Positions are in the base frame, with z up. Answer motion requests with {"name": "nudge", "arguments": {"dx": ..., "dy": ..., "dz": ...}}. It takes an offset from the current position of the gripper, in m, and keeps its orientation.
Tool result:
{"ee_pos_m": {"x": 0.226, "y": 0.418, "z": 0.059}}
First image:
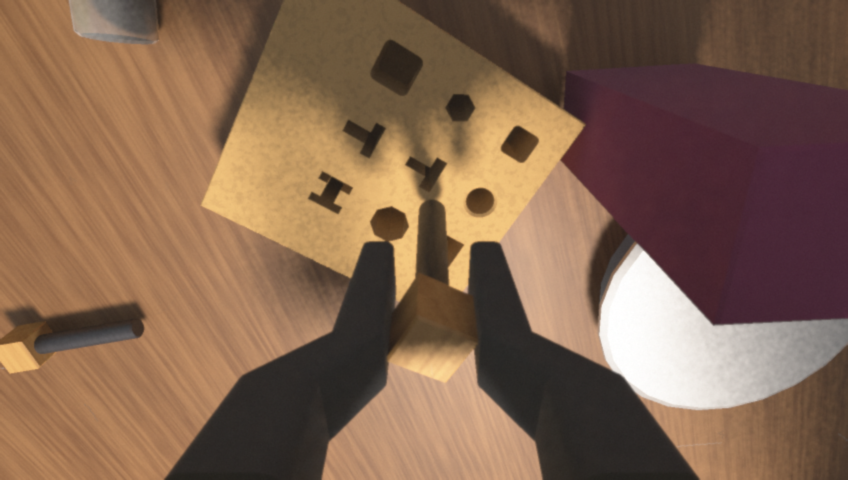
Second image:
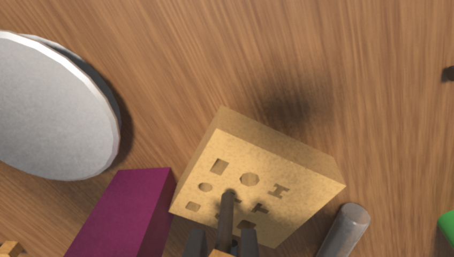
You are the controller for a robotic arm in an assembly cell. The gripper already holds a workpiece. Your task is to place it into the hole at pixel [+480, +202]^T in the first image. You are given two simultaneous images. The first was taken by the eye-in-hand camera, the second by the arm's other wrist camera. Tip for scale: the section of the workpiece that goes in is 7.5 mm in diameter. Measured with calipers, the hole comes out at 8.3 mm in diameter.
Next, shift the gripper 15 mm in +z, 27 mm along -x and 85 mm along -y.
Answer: {"name": "nudge", "arguments": {"dx": -0.027, "dy": -0.085, "dz": 0.015}}
